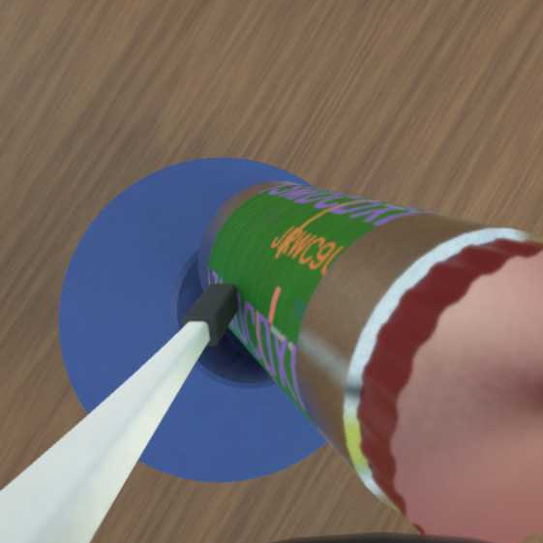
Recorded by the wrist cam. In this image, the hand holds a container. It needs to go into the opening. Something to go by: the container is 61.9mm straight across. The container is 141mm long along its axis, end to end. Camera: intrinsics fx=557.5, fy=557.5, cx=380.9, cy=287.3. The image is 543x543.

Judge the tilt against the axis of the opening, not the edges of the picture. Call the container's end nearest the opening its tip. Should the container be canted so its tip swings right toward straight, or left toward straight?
Right

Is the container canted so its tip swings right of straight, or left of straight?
Left

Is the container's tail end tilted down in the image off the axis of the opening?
Yes

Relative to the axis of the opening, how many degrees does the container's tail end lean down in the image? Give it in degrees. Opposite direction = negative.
14.7

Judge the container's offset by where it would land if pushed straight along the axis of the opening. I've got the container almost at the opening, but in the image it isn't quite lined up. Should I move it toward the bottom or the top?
bottom

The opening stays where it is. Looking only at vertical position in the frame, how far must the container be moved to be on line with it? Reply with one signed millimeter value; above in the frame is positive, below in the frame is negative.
-19.6 mm

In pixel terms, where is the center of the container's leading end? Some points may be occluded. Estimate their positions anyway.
(277, 260)

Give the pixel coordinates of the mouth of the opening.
(249, 309)

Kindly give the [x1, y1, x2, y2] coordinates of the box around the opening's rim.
[175, 235, 323, 383]

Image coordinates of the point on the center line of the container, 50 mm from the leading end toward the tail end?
(328, 290)

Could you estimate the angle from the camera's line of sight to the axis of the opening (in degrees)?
13.3 degrees

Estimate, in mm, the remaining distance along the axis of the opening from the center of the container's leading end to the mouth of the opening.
Unclear when looking along the axis: probably 9 to 34 mm. A side view would help.

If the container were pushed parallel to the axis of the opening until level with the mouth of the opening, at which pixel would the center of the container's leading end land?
(285, 263)

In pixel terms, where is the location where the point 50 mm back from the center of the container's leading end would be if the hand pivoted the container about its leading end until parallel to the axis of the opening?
(247, 248)

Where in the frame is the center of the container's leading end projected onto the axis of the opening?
(239, 309)
